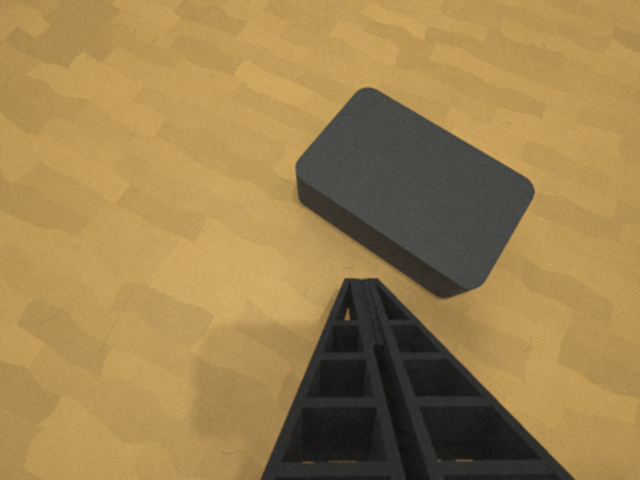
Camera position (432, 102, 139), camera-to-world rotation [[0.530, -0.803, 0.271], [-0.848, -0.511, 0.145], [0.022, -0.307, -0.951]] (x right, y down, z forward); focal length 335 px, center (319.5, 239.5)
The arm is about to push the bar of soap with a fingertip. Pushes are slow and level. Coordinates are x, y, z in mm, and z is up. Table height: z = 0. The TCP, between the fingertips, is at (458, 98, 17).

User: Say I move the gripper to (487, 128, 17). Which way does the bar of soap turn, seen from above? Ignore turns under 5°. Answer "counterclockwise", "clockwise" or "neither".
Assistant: clockwise

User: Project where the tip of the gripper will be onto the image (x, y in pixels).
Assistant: (331, 188)

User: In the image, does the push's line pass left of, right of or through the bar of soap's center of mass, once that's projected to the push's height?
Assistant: Left of it
